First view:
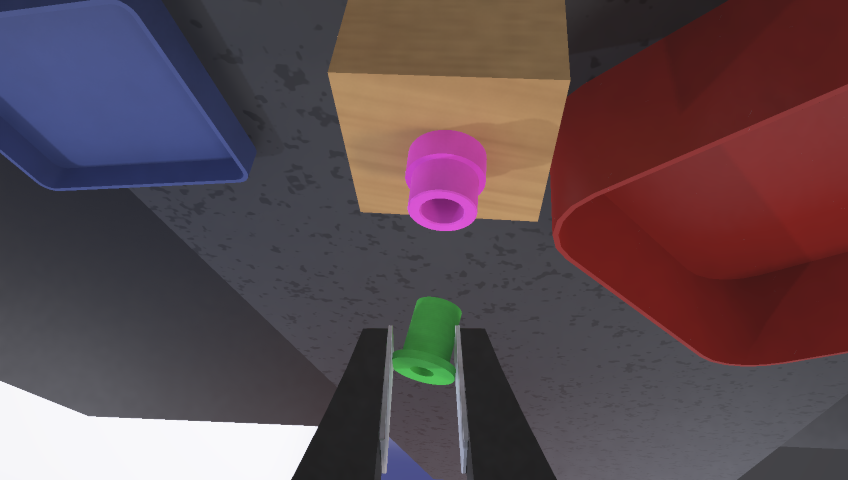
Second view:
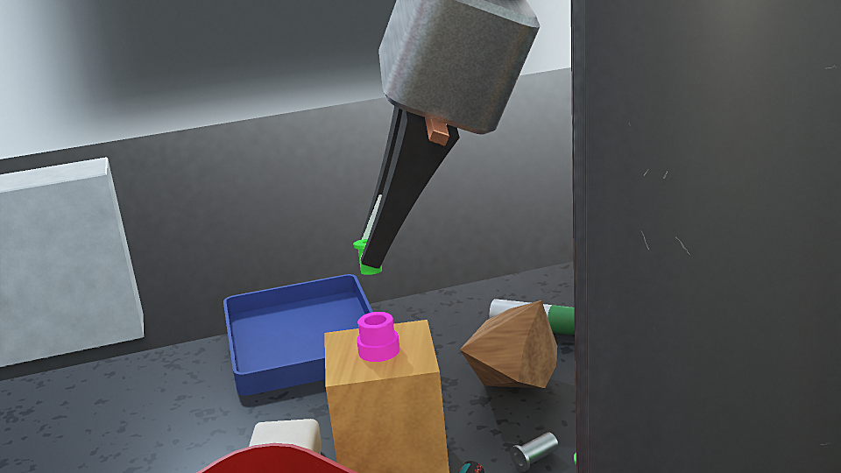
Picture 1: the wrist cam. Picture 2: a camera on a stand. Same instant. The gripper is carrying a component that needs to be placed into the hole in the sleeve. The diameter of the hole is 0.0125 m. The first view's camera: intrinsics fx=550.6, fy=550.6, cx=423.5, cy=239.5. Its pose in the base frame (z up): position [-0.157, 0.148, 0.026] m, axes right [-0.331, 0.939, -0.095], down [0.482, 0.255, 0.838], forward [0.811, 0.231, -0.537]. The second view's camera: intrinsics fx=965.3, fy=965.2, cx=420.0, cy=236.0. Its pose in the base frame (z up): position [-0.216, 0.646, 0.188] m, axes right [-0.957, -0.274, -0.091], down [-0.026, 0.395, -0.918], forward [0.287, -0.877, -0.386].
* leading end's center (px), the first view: [439, 308]
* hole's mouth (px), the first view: [442, 212]
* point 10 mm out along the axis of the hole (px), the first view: [439, 241]
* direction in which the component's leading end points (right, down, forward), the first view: [0.25, -0.82, 0.52]
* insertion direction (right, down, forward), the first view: [0.10, -0.84, 0.54]
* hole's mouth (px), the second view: [375, 319]
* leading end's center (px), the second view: [371, 271]
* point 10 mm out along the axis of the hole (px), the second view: [373, 304]
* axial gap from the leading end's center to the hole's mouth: 30.9 mm
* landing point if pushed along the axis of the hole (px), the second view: [377, 320]
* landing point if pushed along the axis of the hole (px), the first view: [447, 210]
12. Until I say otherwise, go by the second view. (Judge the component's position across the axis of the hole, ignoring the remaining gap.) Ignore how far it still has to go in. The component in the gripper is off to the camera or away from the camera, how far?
To the camera, 1.6 mm.
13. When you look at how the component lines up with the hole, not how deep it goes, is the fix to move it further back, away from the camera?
Yes
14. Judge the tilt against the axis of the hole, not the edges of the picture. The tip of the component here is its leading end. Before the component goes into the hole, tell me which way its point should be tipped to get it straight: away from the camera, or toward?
Away
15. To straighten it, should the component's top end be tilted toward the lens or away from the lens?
Toward the lens, 9 degrees.
